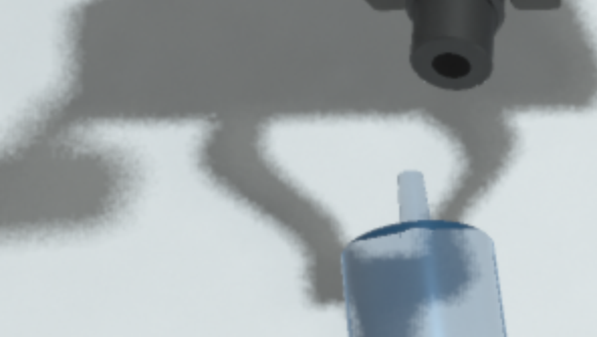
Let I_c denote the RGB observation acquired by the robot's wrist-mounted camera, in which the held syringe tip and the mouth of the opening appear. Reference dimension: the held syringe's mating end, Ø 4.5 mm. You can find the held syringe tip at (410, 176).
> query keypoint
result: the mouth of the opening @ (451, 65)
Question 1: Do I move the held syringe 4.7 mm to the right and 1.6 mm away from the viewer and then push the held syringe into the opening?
No. Tilt the held syringe's tail end 10° to the left and 5° toward the viewer, pivoting on its tip. Then make that move, and slide it straight in.

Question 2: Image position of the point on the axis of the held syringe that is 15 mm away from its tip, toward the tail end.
(421, 269)

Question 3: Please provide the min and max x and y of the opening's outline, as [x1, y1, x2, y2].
[431, 52, 471, 78]

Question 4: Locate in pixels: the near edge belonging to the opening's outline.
(452, 53)

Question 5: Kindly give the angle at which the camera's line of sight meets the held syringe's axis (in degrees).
61

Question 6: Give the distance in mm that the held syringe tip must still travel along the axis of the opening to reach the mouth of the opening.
23.1 mm

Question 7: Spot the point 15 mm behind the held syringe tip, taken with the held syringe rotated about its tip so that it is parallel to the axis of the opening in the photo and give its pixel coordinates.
(402, 264)

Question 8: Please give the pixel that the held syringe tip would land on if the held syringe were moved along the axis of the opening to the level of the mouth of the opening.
(421, 54)
